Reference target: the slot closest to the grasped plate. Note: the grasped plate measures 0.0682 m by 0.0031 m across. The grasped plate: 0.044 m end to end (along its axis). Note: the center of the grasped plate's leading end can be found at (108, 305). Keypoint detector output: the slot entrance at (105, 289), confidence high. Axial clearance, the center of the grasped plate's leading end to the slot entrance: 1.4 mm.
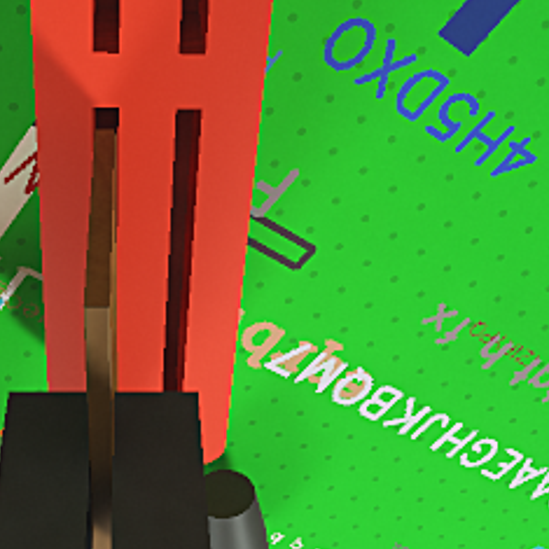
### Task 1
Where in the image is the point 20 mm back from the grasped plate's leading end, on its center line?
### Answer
(105, 384)
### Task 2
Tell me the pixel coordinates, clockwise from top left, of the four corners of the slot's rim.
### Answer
(92, 107), (118, 107), (114, 432), (94, 431)
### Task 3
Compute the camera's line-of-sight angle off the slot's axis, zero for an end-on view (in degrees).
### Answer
37
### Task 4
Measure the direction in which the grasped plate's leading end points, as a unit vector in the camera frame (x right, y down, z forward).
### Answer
[0.00, -0.59, 0.81]
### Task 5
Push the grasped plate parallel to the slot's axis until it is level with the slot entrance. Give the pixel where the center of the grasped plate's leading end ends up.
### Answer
(108, 300)
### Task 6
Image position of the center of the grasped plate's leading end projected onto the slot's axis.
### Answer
(104, 294)
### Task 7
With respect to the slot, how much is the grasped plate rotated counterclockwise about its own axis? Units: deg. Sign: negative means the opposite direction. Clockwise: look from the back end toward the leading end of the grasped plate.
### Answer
1
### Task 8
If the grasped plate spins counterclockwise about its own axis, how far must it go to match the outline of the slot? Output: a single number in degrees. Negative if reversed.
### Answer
-1
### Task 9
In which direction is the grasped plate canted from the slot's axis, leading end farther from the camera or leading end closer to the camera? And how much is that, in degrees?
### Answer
0 deg
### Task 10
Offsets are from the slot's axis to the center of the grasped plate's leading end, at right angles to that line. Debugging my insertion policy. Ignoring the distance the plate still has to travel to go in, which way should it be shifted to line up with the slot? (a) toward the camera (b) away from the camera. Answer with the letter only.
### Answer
a
